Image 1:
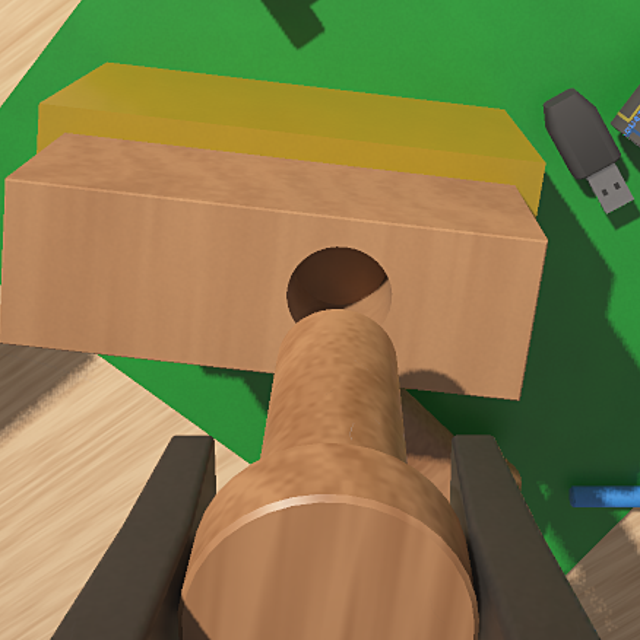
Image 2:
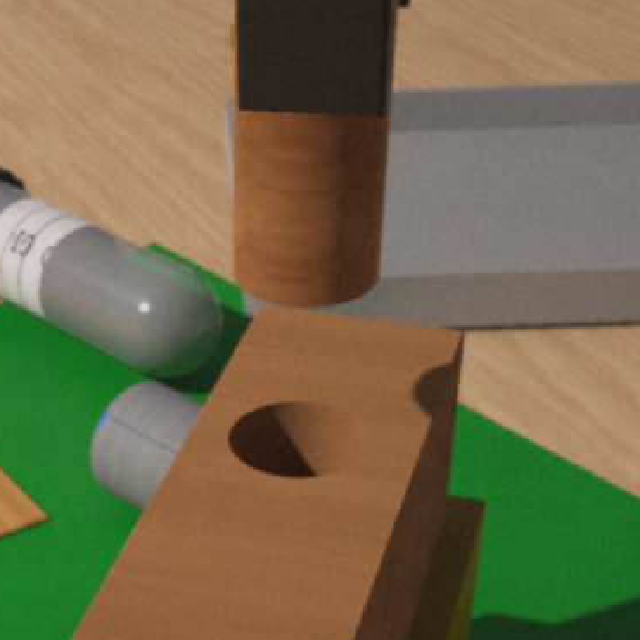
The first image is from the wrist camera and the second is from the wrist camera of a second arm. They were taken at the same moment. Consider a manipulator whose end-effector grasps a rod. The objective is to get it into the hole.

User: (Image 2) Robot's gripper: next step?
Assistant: It's lined up and straight, so slide it straight in.
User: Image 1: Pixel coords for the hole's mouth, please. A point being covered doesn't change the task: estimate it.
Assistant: (339, 296)
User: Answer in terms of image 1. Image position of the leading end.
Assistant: (337, 364)
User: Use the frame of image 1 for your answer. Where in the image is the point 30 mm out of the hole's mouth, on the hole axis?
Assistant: (336, 382)
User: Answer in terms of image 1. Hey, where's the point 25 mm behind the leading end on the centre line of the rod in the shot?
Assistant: (333, 464)
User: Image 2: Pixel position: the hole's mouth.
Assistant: (297, 438)
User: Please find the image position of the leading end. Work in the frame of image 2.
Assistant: (305, 272)
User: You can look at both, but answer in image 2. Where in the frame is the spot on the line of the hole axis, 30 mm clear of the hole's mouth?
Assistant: (305, 229)
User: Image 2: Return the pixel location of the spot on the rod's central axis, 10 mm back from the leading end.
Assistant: (308, 196)
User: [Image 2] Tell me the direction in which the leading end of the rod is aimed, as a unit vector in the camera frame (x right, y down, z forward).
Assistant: [0.03, 0.78, 0.62]
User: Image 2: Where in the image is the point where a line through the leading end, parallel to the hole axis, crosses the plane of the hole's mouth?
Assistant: (299, 438)
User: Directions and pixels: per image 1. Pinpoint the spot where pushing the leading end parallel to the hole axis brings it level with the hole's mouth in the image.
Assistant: (339, 297)
